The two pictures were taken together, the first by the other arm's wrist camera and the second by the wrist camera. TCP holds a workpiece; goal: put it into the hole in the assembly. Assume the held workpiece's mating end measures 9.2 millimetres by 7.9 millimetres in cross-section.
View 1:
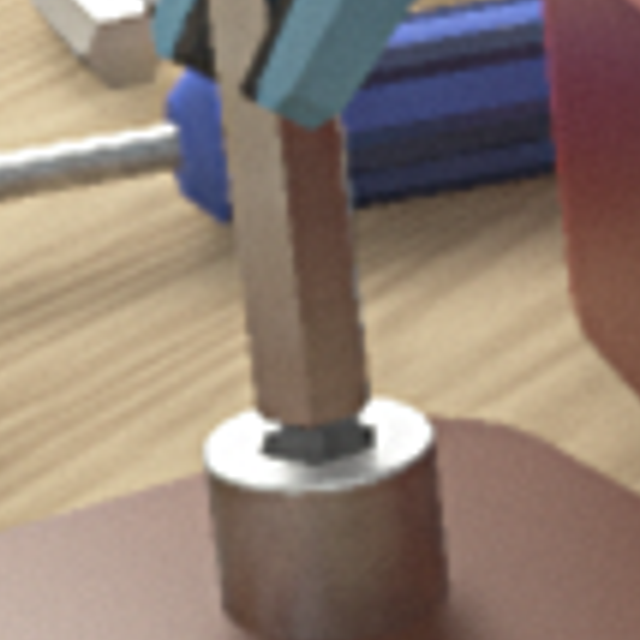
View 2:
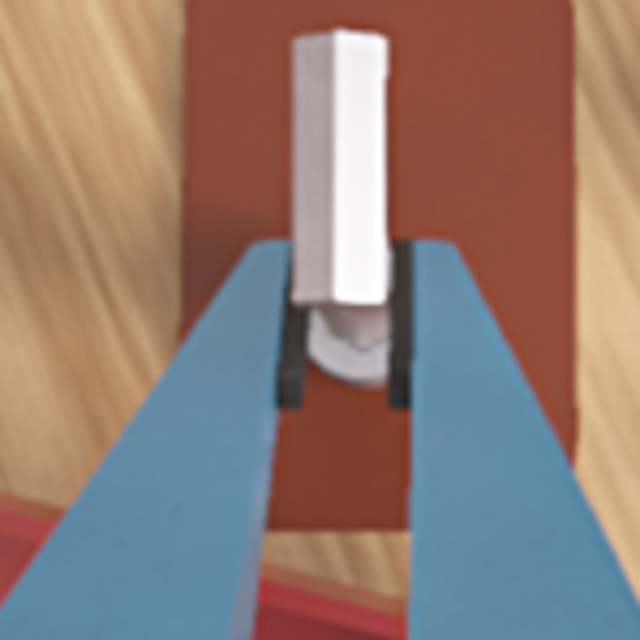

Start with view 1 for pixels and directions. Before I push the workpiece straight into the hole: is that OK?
Yes. It's lined up and straight, so push it straight in.
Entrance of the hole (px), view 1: (317, 439)
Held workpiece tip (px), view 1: (314, 409)
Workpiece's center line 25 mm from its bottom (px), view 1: (277, 76)
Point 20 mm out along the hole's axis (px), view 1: (287, 175)
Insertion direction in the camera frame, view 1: [0.14, 0.95, 0.28]
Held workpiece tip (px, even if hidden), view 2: (363, 311)
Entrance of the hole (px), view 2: (363, 312)
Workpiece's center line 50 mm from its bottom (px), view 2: (342, 259)
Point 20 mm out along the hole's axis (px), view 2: (356, 294)
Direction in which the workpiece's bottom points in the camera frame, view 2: [0.01, 0.11, 0.99]
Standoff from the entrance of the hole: 2.3 mm
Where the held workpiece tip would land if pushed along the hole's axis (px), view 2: (364, 313)
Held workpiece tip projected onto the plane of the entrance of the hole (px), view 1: (317, 439)
